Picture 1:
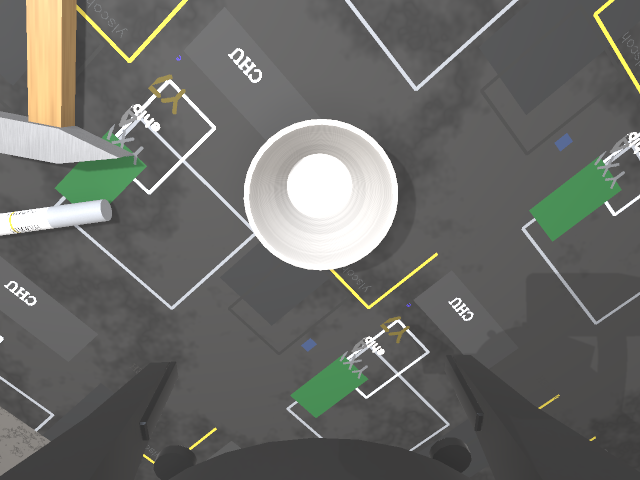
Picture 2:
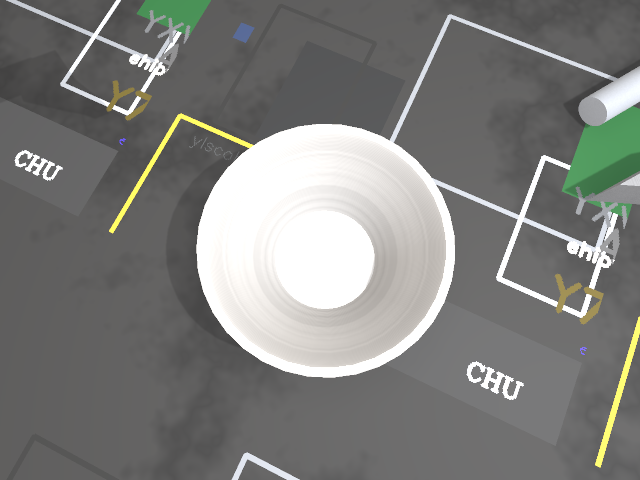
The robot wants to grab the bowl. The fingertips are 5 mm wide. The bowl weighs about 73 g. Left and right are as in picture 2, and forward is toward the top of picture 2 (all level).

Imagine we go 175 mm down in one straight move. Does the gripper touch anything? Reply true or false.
false
